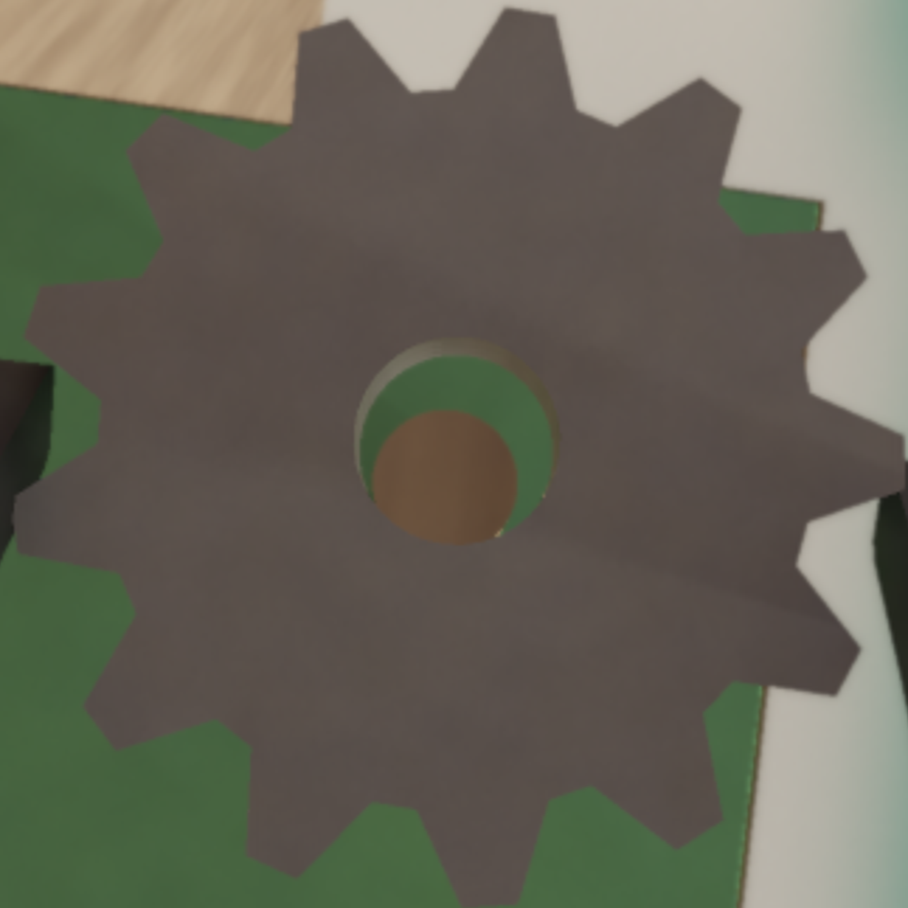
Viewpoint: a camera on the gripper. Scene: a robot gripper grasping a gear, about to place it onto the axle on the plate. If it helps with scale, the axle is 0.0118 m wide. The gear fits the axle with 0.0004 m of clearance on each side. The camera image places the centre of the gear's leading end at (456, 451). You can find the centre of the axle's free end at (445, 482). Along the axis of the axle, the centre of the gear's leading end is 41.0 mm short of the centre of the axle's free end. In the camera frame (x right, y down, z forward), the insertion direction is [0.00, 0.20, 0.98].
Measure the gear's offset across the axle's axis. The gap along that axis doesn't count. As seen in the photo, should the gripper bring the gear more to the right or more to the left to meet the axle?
It should bring it more to the left.
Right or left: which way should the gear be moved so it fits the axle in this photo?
left
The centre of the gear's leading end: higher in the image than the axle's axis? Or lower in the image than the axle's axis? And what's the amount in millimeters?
Lower, 0.2 mm
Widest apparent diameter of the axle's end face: 147 px
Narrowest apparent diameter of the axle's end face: 144 px
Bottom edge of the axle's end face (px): (445, 556)
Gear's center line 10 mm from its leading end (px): (456, 441)
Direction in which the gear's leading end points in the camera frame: [0.00, 0.20, 0.98]
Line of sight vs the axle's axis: 3.1°
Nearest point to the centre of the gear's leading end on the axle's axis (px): (445, 448)
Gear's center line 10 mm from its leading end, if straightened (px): (456, 441)
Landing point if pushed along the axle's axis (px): (454, 485)
